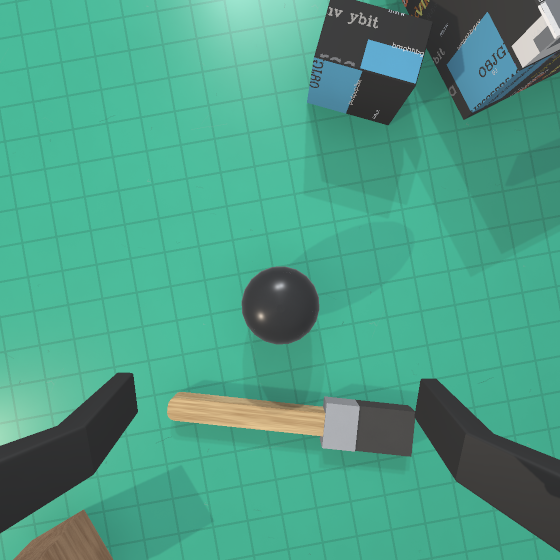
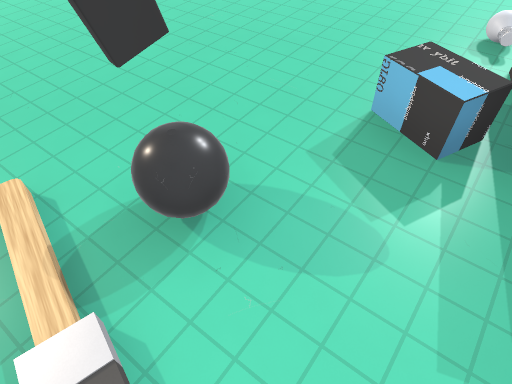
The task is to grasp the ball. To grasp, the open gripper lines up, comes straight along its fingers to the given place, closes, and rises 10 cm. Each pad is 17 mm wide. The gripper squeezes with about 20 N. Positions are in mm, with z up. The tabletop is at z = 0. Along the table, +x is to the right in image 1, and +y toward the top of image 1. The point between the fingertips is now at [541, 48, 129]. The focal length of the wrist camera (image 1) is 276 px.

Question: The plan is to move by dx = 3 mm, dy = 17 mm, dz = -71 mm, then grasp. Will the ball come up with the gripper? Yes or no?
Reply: No
